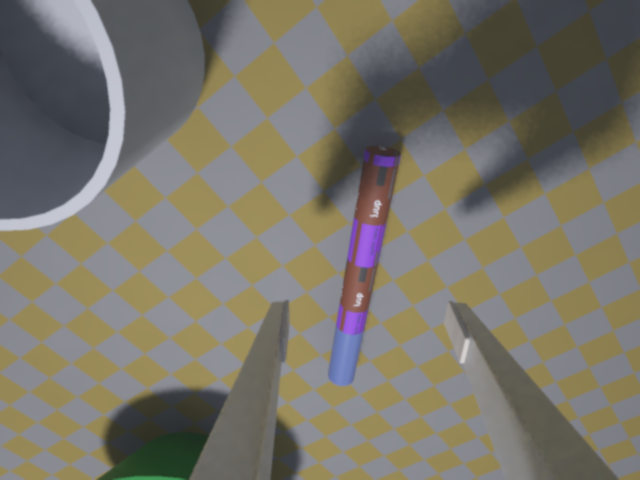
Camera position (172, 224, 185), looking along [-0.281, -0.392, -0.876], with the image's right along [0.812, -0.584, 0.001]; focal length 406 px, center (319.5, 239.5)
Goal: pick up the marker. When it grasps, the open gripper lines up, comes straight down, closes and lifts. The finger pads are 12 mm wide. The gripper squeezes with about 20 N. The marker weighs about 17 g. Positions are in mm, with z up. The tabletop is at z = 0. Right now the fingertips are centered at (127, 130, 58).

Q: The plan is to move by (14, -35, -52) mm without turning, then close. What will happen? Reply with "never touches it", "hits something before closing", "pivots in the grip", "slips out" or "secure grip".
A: hits something before closing

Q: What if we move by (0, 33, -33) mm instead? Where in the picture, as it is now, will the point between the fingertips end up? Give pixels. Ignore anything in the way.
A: (319, 215)
